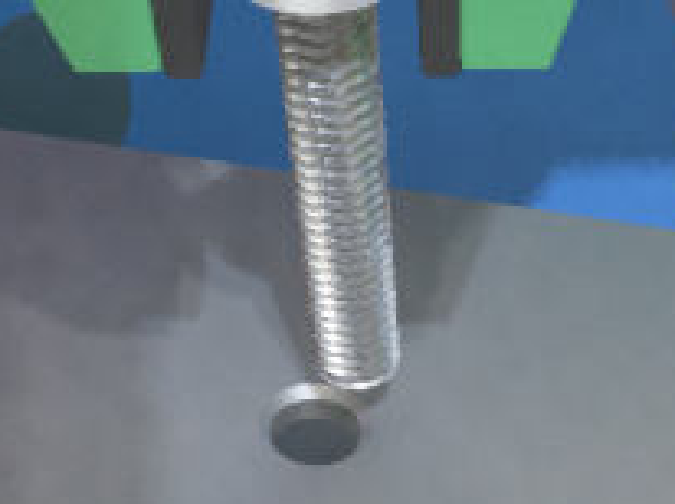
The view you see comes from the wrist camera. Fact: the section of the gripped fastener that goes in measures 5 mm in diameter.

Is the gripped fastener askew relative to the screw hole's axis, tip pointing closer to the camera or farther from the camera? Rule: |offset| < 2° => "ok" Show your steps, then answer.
Tip at (357, 361)
20 mm back along its center line: (328, 52)
If it were straight, that would be at (358, 45)
The difference has a component of 6.4 px closer to the camera
At about 12.59 px/mm, that's 6.4 / 12.59 = 0.5 mm
Its rear end leans asin(0.5 / 20) = 1° that way, so its tip points farther from the camera
=> ok
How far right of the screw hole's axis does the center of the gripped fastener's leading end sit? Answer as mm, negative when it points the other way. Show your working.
Tip at (357, 361), screw hole at (315, 424)
Gap along the axis ≈ 3.5 mm
Pushed straight in, it lands at (357, 406)
Its miss has a component of 41.8 px right
Scale that way ≈ 16.91 px/mm
Offset = 41.8 / 16.91 = 2.5 mm
=> 2.5
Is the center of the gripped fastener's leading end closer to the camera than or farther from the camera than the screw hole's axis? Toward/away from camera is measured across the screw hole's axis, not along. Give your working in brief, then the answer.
Tip at (357, 361), screw hole at (315, 424)
Gap along the axis ≈ 3.5 mm
Pushed straight in, it lands at (357, 406)
Its miss has a component of 18.6 px farther from the camera
Scale that way ≈ 12.1 px/mm
Offset = 18.6 / 12.1 = 1.5 mm
=> farther
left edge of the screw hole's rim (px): (268, 423)
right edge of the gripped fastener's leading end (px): (399, 359)
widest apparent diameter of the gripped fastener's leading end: 83 px
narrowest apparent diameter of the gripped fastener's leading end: 60 px
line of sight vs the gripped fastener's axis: 46°
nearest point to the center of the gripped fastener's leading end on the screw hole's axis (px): (314, 379)
